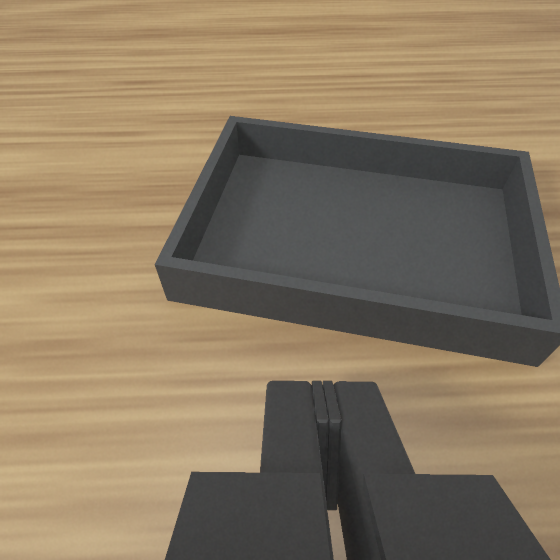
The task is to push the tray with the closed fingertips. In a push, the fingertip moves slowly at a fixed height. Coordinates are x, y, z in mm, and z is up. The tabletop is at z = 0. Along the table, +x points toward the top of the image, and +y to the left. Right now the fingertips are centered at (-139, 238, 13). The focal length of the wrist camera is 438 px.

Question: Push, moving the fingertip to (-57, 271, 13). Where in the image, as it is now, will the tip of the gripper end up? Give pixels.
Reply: (217, 202)

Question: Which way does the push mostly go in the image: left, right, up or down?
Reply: up

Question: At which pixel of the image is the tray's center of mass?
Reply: (357, 228)

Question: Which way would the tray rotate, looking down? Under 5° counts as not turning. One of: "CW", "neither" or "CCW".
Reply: CW
